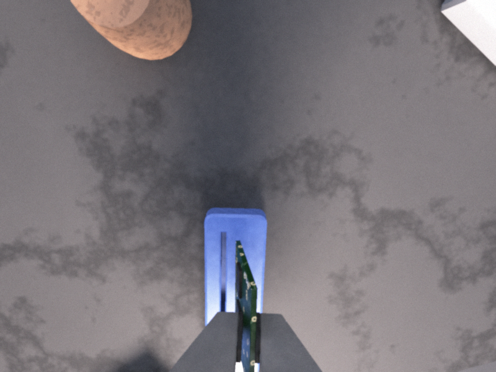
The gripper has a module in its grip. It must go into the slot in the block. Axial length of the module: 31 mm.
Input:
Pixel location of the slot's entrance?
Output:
(223, 275)

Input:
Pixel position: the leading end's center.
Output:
(237, 285)

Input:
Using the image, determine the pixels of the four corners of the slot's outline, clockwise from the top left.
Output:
(220, 232), (226, 232), (225, 314), (220, 314)

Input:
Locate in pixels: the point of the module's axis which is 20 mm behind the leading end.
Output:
(246, 321)

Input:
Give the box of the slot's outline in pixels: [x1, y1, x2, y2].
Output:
[220, 232, 226, 314]

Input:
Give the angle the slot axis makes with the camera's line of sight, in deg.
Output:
33.3

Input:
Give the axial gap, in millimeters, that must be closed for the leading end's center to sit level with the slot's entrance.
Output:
7 mm

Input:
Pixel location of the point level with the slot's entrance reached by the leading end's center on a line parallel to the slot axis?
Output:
(237, 275)

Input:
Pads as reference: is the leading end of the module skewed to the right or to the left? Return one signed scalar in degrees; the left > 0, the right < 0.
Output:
+11.6

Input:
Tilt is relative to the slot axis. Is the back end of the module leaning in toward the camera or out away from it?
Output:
toward

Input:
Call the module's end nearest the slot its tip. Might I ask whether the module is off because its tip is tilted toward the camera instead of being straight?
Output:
No

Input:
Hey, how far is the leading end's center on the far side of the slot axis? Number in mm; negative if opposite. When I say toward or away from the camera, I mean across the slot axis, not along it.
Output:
0

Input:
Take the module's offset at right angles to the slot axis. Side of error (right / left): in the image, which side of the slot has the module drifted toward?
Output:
Right

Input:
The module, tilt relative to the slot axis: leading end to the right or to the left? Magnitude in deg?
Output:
9.2 degrees left

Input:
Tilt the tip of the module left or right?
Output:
Right

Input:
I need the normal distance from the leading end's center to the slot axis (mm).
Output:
6

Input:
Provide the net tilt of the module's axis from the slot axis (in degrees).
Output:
9.6
